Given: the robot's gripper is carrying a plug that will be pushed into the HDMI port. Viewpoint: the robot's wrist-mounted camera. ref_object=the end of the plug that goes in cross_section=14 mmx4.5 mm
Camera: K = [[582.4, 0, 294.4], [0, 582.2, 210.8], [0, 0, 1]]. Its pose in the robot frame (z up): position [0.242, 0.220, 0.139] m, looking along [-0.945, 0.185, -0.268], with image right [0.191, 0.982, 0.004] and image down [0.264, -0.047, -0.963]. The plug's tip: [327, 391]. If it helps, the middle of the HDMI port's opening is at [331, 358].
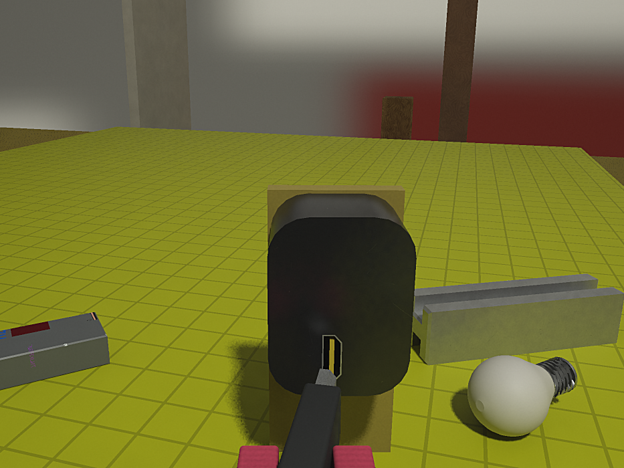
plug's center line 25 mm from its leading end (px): [312, 452]
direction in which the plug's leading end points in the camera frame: [0.20, -0.28, 0.94]
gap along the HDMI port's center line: 11 mm
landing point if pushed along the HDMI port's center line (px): [325, 370]
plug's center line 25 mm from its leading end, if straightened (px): [333, 453]
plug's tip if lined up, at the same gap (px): [334, 379]

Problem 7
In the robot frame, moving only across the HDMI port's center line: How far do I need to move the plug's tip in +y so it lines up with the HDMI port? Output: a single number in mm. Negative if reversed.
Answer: 2

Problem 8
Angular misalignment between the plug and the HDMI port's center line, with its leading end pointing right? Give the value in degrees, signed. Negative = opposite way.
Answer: 12

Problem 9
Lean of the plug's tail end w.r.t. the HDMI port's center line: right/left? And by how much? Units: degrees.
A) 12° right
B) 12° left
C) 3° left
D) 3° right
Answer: B

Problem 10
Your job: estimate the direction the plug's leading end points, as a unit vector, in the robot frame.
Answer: [-0.92, 0.38, 0.02]

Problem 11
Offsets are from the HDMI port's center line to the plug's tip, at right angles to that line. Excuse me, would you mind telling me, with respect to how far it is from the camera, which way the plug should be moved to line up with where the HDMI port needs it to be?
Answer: Nearer the camera

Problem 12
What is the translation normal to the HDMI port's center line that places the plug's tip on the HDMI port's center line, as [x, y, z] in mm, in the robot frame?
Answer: [0.3, 1.6, 3.9]

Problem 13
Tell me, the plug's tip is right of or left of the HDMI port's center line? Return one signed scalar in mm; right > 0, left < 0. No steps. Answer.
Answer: -2

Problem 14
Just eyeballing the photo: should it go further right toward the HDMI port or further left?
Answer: It should go further right.
